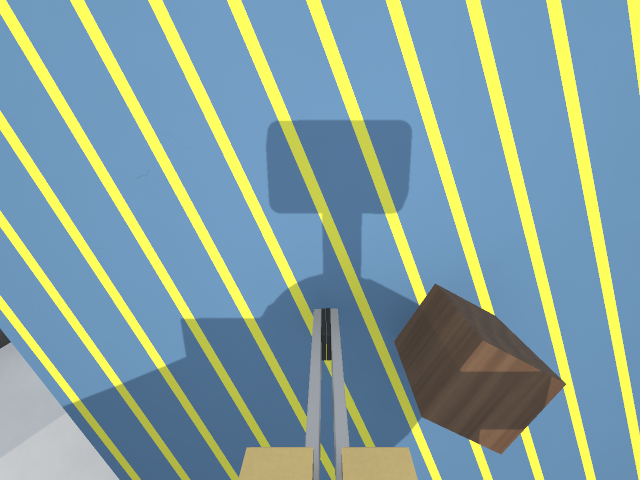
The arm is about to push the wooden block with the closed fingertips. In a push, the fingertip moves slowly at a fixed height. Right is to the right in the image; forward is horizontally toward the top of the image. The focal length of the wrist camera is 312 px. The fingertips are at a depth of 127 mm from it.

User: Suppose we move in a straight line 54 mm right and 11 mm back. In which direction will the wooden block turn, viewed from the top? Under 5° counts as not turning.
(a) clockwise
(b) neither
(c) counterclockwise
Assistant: c

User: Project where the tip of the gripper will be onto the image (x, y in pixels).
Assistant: (455, 343)
